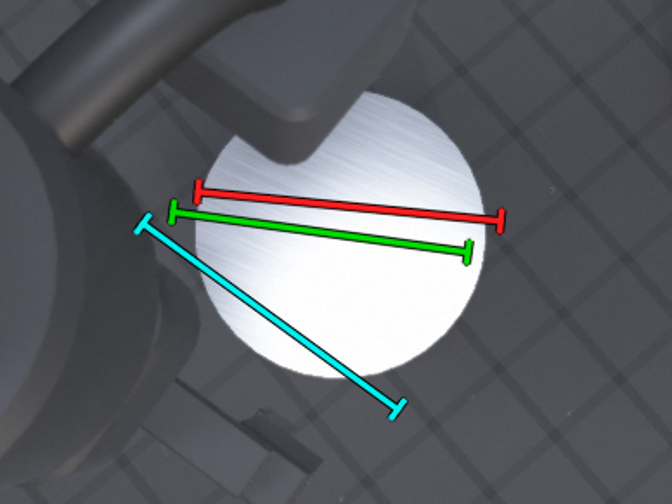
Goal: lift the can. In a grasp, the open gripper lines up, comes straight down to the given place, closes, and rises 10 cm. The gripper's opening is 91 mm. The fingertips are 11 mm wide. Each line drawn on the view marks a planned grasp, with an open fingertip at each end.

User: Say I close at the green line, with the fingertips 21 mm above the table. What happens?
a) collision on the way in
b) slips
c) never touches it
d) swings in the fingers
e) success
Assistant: a
